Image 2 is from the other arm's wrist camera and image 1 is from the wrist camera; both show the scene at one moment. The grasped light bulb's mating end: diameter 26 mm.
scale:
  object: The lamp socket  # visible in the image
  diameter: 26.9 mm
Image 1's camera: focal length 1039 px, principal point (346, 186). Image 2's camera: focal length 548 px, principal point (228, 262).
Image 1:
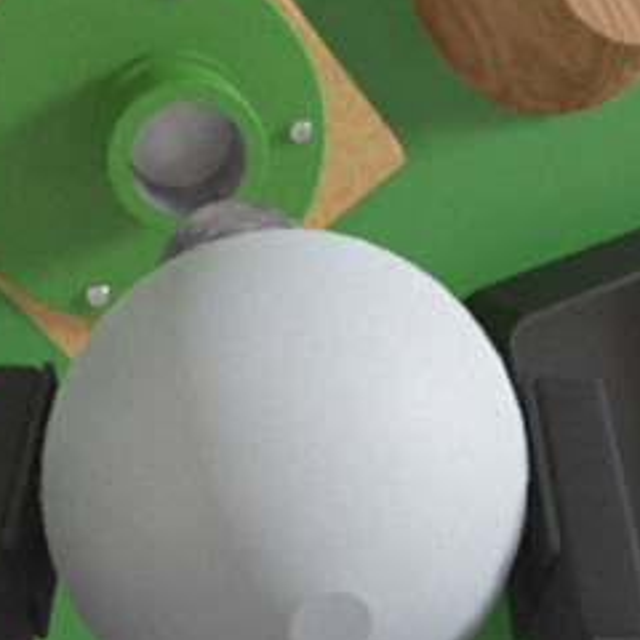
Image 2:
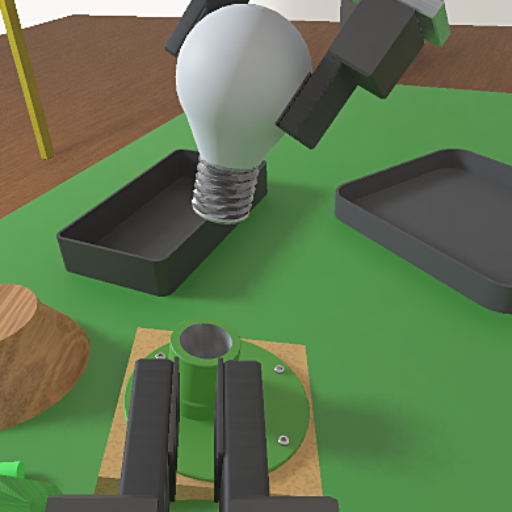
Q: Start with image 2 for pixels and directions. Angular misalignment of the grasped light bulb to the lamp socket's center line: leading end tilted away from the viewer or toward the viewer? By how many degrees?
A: 0°
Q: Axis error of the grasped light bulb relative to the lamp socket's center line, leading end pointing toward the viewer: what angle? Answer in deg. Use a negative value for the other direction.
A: 0
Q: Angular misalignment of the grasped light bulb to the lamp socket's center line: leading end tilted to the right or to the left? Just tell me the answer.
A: Left
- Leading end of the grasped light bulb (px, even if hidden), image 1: (235, 271)
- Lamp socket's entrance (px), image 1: (188, 159)
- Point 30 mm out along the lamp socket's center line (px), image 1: (203, 195)
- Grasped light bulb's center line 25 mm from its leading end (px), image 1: (253, 338)
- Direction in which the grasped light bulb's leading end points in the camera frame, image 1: [-0.20, -0.29, 0.93]
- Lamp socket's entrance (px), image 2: (205, 340)
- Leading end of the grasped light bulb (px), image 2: (220, 210)
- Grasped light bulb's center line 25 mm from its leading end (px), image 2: (230, 157)
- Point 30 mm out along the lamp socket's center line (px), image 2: (211, 294)
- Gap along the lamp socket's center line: 76.5 mm
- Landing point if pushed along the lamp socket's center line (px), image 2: (205, 340)
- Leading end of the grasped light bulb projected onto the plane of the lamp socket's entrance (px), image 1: (187, 158)
